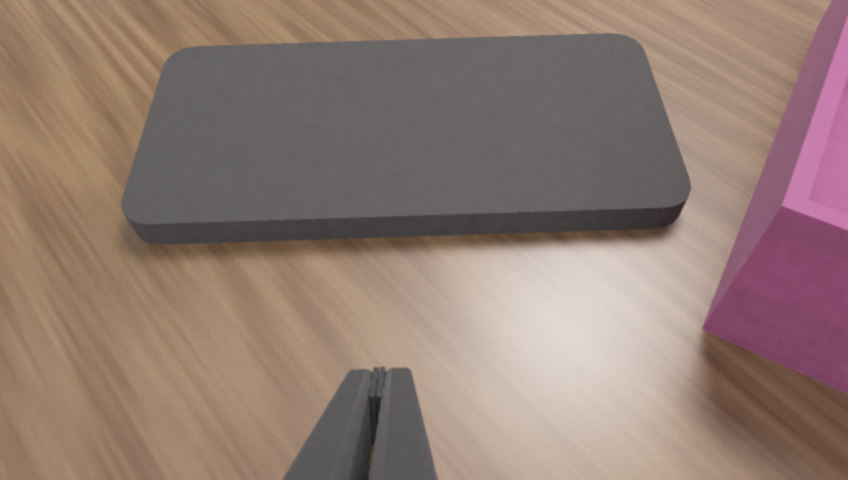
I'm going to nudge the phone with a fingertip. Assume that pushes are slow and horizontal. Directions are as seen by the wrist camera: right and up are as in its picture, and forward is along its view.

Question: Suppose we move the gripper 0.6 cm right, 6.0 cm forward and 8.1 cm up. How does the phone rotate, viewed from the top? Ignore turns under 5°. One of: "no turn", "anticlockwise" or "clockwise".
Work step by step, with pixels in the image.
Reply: The push goes from (380, 389) to (411, 95).
In the image, it goes mostly up.
The center of mass is at (405, 129).
The push's line passes through the center of mass.
Pushing up, through the center of mass, slides it with almost no turn.
Answer: no turn
